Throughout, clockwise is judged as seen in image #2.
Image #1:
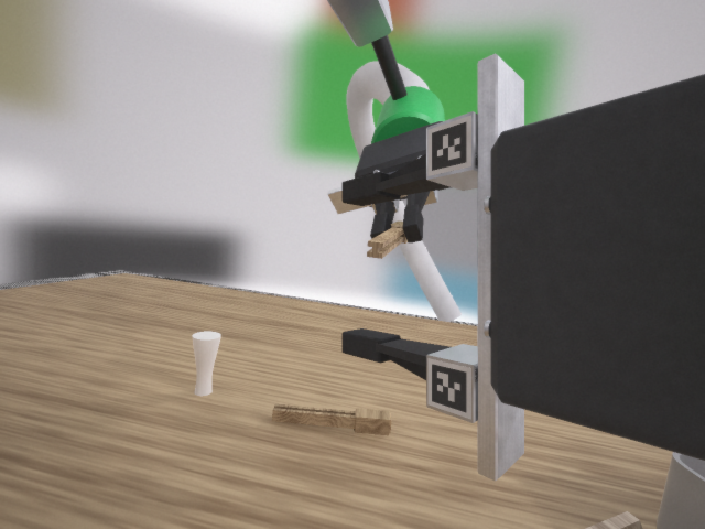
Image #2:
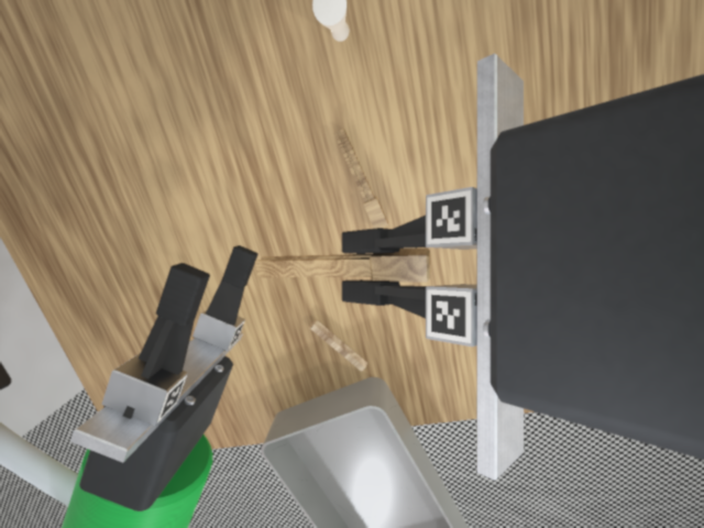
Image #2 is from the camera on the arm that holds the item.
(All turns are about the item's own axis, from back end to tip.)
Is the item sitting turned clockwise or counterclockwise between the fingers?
counterclockwise
